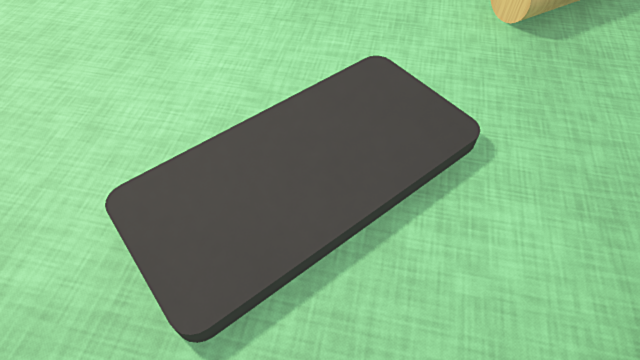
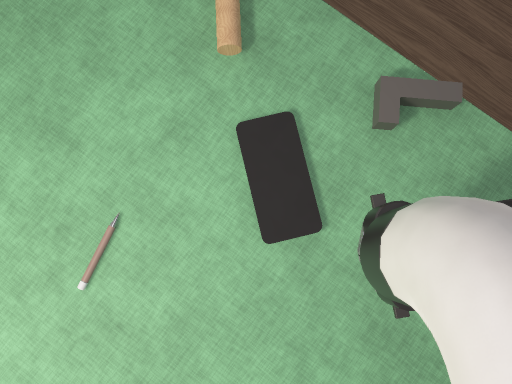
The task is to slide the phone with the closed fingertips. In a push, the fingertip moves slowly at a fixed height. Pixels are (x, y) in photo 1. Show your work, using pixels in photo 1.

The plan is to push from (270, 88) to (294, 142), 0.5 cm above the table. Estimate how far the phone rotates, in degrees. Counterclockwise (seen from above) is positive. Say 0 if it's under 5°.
Center of mass: (305, 167)
The line of the push goes through the center of mass.
That leaves almost no lever to turn it.
Answer: 0
